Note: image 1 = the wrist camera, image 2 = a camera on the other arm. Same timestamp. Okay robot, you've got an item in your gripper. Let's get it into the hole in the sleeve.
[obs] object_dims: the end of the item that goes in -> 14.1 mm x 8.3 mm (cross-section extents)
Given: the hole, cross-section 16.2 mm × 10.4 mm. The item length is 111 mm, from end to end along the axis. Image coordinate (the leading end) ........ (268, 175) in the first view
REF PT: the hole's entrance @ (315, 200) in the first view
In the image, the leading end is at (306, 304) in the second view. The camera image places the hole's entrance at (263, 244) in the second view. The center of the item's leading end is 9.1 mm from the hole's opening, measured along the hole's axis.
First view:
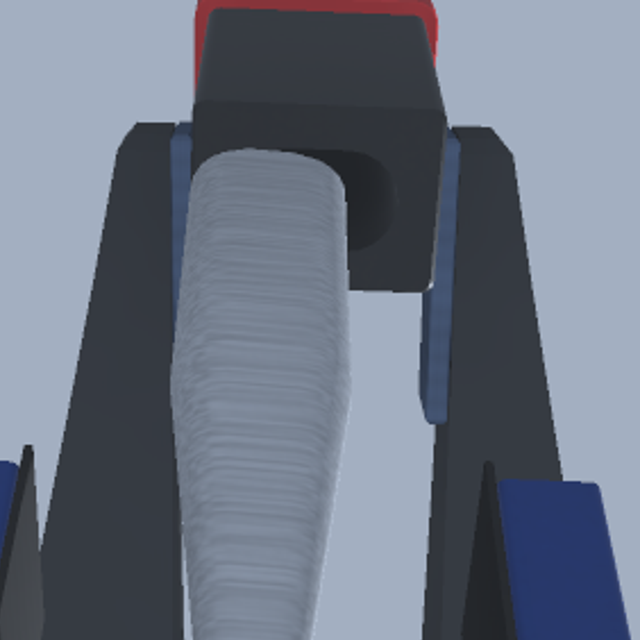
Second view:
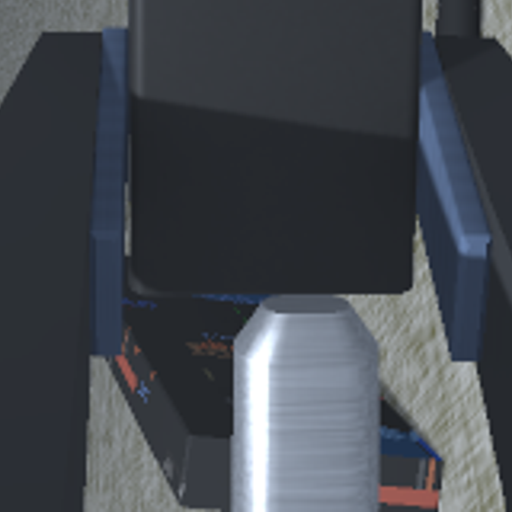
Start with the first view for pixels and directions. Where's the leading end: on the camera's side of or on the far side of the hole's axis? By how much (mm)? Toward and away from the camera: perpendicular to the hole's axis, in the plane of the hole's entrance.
5.7 mm to the camera's side

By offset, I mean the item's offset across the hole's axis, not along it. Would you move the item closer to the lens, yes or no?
No

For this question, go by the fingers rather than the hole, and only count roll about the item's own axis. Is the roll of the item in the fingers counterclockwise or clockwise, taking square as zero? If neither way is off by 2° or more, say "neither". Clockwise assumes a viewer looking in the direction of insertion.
Clockwise
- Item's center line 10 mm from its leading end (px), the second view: (305, 406)
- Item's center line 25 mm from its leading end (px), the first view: (263, 319)
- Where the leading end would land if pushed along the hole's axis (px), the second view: (307, 215)

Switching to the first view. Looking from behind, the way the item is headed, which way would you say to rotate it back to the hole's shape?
Counterclockwise.

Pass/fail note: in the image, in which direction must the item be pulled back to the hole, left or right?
Right

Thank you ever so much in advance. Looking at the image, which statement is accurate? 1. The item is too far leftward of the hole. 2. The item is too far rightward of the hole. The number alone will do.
1
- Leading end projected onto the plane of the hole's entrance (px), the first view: (270, 144)
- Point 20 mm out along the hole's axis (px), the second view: (260, 440)

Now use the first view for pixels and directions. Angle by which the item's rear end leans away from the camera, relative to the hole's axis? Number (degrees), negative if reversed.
9

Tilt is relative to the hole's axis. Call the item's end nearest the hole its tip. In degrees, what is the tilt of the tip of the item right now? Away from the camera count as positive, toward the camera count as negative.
-9°
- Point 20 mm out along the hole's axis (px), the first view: (317, 277)

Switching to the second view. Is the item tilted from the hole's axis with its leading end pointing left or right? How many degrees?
1° left
